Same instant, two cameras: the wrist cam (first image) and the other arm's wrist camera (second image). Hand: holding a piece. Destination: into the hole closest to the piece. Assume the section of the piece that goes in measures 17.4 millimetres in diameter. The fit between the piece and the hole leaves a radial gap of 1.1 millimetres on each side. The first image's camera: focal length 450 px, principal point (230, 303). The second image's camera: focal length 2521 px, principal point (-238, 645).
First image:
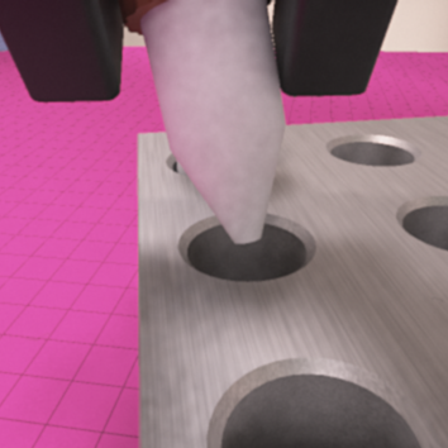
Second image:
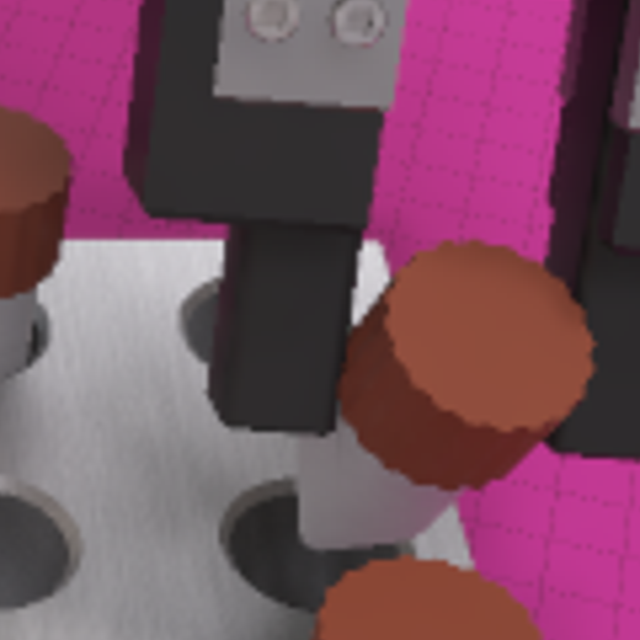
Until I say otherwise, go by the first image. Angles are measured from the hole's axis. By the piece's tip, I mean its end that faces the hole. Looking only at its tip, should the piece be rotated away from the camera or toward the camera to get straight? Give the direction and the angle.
Away from the camera, 17°
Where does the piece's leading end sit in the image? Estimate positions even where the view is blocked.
(247, 239)
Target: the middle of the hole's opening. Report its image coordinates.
(246, 242)
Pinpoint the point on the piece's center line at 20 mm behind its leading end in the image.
(221, 106)
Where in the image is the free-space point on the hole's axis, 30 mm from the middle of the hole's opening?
(250, 27)
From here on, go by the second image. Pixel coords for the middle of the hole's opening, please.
(317, 544)
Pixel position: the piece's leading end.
(317, 533)
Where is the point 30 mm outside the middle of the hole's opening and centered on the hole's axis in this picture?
(371, 342)
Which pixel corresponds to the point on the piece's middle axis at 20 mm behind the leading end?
(387, 452)
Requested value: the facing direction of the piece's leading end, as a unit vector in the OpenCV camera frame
[-0.18, 0.39, 0.90]
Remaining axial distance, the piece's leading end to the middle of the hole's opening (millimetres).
0.9 mm
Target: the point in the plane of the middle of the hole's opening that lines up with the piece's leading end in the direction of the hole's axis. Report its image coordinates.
(316, 539)
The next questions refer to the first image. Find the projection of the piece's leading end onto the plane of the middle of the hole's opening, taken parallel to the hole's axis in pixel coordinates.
(247, 244)
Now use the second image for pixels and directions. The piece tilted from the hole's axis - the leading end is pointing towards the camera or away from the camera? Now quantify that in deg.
Away, 16 deg
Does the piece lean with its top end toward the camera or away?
toward
